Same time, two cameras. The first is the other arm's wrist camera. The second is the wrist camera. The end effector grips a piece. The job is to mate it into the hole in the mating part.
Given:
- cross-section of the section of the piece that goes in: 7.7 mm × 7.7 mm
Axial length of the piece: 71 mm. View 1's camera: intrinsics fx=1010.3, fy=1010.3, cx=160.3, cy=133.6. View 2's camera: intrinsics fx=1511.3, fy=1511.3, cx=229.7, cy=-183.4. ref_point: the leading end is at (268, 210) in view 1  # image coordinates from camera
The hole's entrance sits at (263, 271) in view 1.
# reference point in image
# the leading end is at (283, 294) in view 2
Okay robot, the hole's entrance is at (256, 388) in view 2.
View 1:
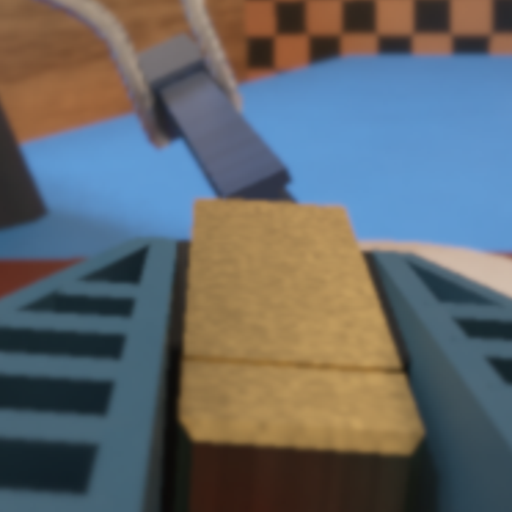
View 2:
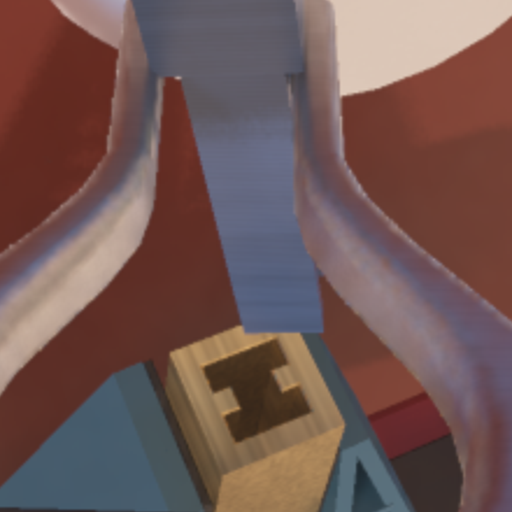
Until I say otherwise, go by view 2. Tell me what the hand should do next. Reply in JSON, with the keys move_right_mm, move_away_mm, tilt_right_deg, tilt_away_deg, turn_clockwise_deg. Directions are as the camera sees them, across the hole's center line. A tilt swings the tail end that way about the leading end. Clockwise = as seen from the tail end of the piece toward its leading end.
{"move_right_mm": -0.7, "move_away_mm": -1.3, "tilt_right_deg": 10, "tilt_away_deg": 7, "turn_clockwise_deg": -26}

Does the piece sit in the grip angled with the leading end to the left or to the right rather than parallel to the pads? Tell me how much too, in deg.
7 degrees right

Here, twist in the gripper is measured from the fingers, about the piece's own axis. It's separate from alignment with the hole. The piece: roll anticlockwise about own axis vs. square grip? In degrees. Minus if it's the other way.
0
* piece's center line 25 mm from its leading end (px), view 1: (221, 145)
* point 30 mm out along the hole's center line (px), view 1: (252, 171)
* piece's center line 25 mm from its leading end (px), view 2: (260, 172)
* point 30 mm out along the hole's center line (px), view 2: (287, 241)
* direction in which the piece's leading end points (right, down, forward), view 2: [0.11, 0.65, 0.75]
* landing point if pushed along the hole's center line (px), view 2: (265, 378)
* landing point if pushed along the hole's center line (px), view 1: (277, 278)

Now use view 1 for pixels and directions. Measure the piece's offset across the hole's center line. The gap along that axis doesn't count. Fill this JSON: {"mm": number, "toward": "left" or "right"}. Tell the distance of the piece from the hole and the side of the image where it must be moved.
{"mm": 1, "toward": "left"}

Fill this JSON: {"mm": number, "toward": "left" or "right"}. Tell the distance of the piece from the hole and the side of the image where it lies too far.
{"mm": 1, "toward": "right"}
